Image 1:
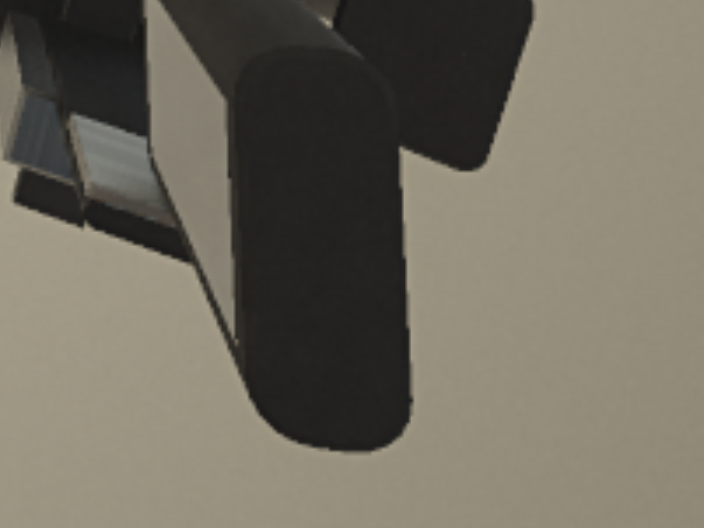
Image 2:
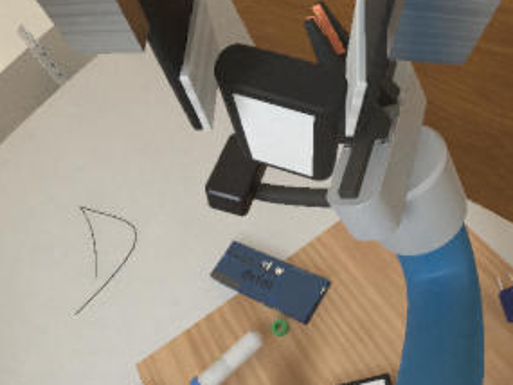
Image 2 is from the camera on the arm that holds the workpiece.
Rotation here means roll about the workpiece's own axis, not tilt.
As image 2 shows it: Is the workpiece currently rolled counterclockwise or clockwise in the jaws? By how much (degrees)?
clockwise, 15°

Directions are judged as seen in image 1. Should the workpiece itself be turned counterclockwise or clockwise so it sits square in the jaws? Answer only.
clockwise

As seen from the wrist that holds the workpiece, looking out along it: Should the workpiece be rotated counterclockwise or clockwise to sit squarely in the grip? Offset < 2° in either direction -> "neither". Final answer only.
counterclockwise

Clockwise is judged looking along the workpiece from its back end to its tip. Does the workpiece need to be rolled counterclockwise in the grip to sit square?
yes
